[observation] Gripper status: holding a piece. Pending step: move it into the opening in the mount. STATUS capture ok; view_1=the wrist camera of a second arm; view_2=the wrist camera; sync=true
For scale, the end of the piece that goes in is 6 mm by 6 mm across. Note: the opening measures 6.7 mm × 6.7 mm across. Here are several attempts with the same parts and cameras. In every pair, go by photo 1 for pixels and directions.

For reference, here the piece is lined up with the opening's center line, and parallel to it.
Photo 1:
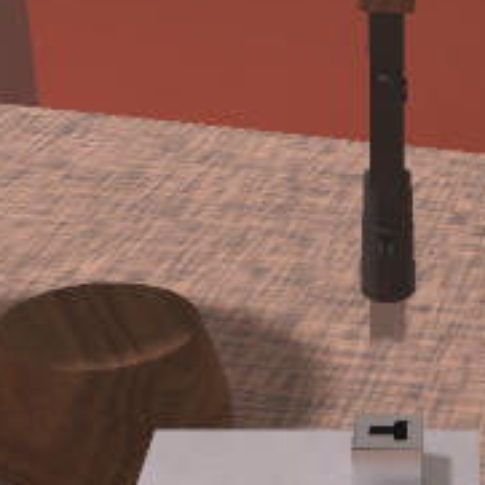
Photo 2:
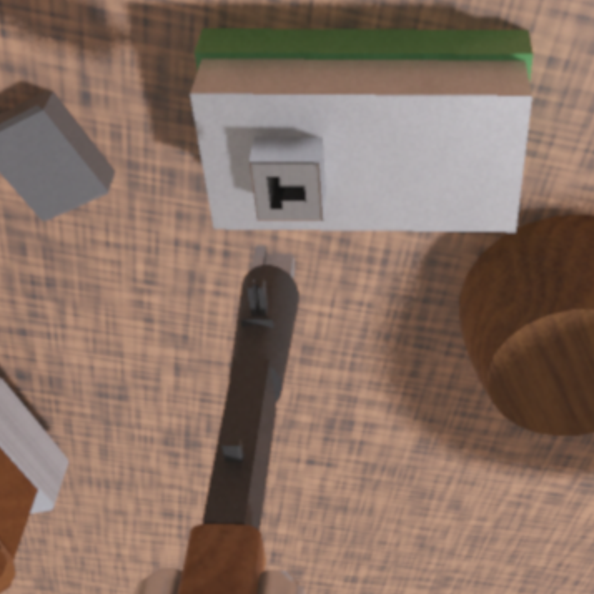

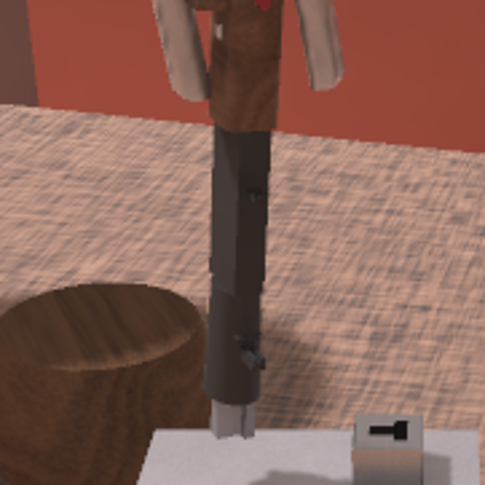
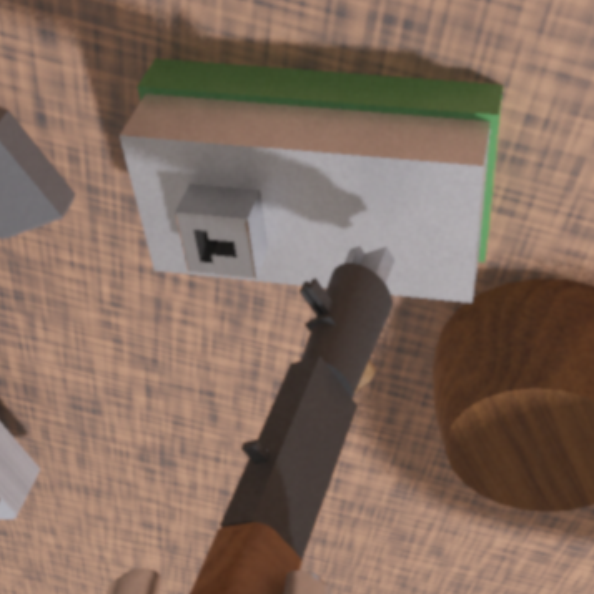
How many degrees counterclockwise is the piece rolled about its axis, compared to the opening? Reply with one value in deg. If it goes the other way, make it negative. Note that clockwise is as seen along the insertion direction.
30
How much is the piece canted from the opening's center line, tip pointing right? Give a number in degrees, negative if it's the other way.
-5
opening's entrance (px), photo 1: (388, 430)
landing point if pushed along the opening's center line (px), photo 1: (230, 434)

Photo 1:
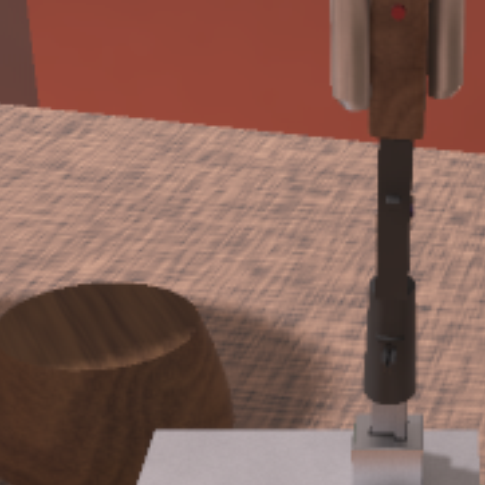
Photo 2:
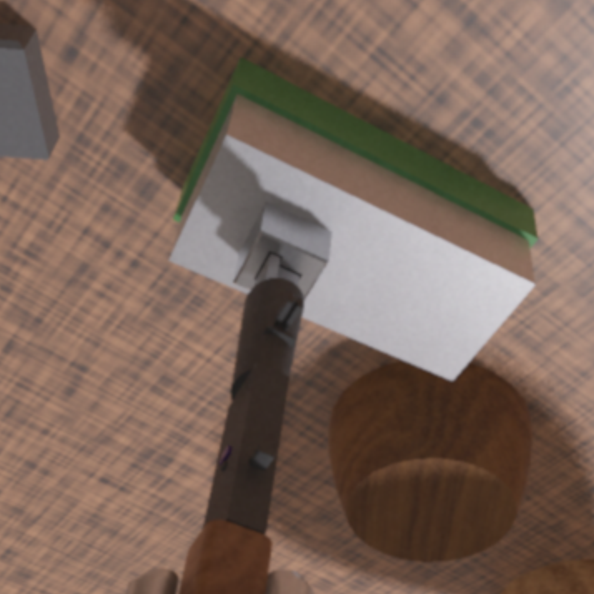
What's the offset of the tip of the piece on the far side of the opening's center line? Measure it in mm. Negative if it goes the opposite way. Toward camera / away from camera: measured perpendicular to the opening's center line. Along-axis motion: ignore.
-0.2
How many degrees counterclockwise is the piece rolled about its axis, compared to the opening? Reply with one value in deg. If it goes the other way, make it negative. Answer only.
-1
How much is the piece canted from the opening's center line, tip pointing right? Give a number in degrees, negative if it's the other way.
-1
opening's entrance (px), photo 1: (388, 430)
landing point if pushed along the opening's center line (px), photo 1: (388, 430)

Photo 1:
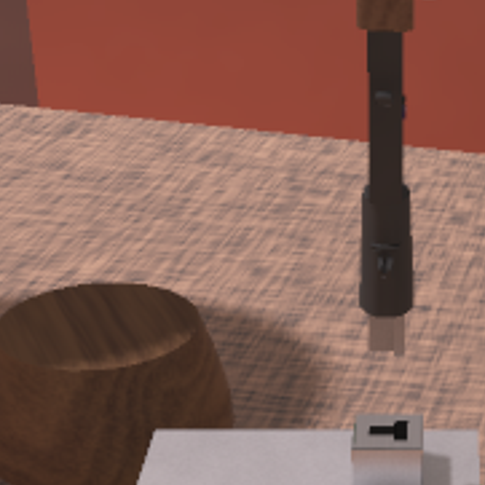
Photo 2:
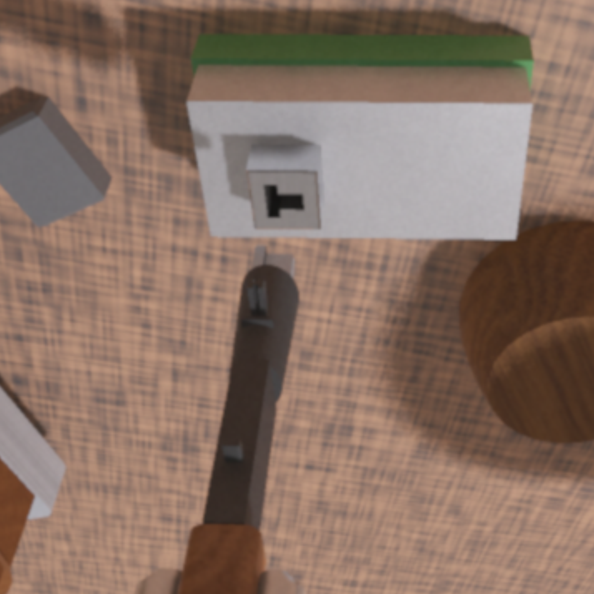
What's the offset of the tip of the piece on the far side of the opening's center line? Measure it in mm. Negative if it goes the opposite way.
0.0
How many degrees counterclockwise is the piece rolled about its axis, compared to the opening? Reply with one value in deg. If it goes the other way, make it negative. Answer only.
0
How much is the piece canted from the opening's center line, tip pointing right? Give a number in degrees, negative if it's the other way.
0
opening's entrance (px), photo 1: (388, 430)
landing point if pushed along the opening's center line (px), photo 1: (387, 430)
